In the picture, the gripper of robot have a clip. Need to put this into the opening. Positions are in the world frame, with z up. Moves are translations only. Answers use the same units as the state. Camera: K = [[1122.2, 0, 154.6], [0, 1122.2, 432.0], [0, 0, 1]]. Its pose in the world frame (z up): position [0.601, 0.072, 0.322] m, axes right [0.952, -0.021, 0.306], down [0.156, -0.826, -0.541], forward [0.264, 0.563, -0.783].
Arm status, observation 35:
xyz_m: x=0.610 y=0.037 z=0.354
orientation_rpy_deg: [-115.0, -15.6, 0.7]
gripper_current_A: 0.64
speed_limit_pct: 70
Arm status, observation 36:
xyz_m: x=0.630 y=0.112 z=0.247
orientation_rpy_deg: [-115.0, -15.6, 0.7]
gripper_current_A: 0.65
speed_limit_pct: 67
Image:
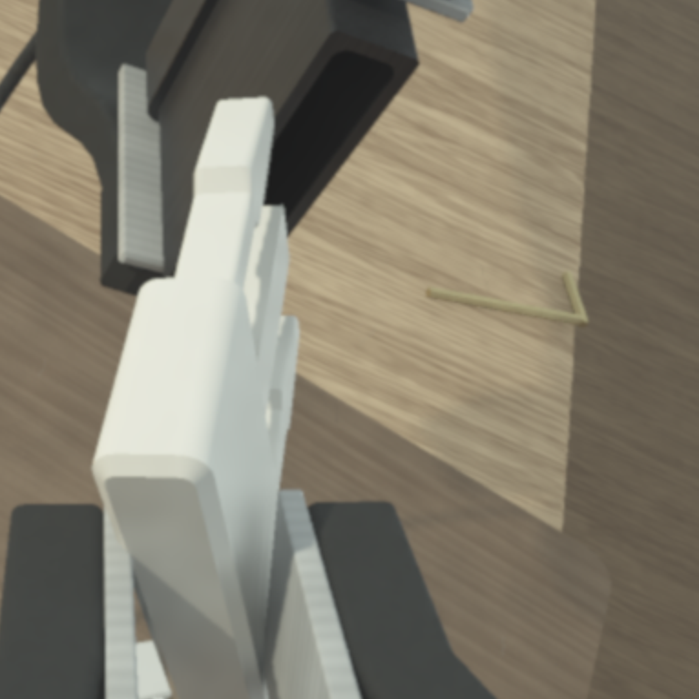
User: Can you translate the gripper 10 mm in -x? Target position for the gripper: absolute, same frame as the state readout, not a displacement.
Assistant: x=0.620 y=0.112 z=0.247
